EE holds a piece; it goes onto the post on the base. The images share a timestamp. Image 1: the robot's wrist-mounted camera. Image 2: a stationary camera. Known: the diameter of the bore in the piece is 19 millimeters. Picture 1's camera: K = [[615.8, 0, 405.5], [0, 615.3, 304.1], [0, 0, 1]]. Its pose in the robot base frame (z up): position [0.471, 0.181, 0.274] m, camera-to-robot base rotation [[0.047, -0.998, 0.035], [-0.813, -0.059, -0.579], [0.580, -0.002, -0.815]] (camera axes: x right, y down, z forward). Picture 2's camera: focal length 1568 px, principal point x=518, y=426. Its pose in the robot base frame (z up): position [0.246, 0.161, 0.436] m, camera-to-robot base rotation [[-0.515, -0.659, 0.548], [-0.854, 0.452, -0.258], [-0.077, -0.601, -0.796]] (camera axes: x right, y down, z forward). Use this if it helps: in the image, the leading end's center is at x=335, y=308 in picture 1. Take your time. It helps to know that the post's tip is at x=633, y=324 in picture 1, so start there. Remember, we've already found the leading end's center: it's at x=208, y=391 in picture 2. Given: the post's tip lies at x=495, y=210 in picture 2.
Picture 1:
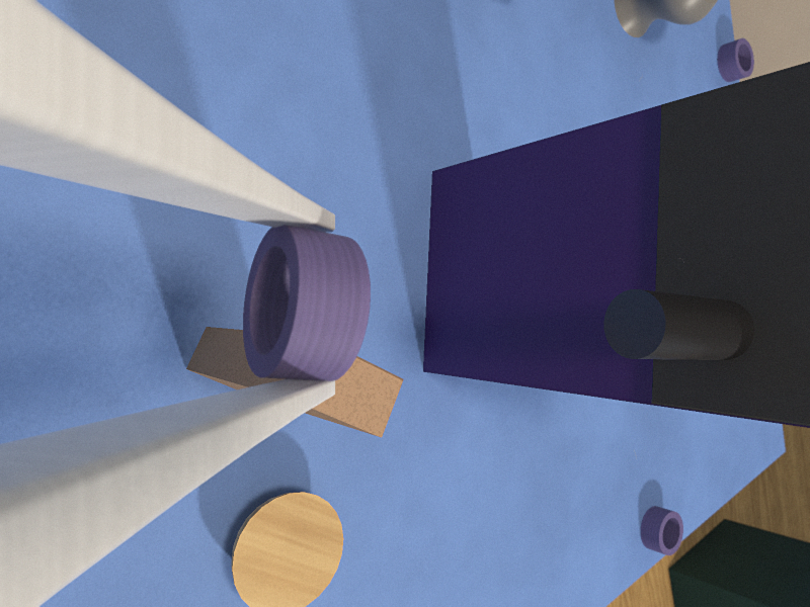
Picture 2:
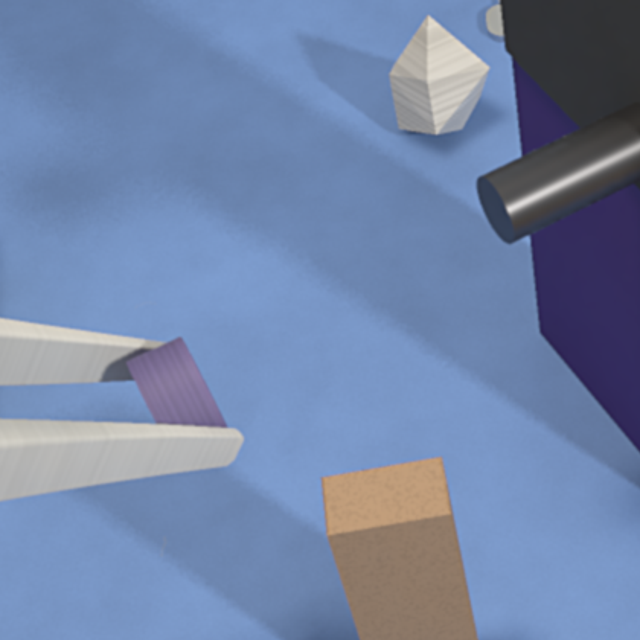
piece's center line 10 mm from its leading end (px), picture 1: x=284, y=302
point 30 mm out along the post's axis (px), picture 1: x=547, y=318
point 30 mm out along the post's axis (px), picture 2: x=377, y=267
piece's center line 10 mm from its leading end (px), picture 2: x=166, y=411
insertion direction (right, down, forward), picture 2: [0.85, -0.45, 0.26]
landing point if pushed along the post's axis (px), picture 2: x=500, y=247
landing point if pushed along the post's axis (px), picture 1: x=593, y=324
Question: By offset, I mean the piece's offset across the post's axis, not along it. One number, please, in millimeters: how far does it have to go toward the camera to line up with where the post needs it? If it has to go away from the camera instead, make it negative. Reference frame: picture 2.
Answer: +8 mm
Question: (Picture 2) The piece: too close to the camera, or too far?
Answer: Too far
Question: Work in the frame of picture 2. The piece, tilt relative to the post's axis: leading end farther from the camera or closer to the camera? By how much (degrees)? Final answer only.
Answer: closer, 5°
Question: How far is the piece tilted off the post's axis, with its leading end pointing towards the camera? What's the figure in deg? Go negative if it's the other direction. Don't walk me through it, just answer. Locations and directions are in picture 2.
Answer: 5
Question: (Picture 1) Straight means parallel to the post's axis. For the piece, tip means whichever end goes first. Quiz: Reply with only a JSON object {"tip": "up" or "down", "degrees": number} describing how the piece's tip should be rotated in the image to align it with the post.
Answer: {"tip": "up", "degrees": 3}
